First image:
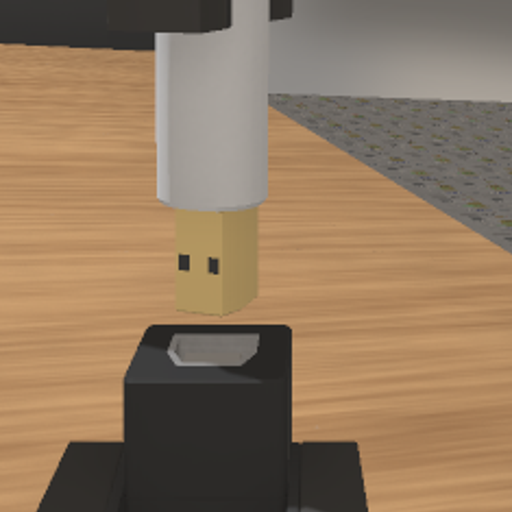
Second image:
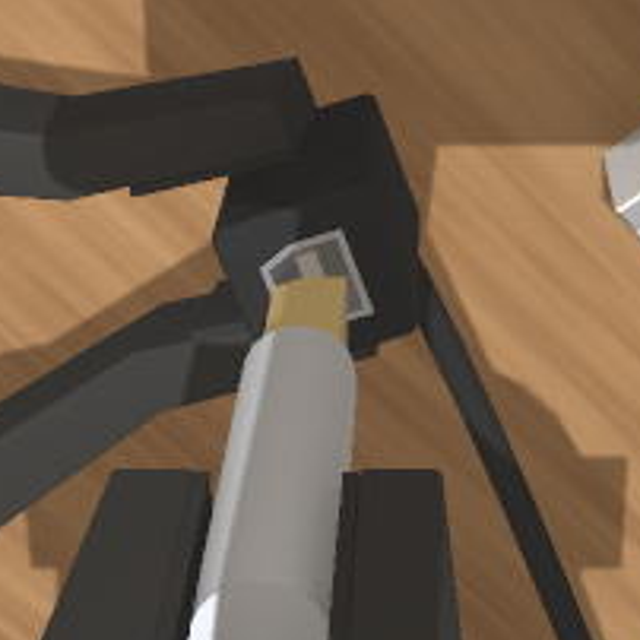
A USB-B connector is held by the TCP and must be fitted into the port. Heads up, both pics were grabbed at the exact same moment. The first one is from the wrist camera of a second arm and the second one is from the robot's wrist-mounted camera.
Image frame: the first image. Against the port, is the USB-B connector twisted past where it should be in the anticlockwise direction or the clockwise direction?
clockwise
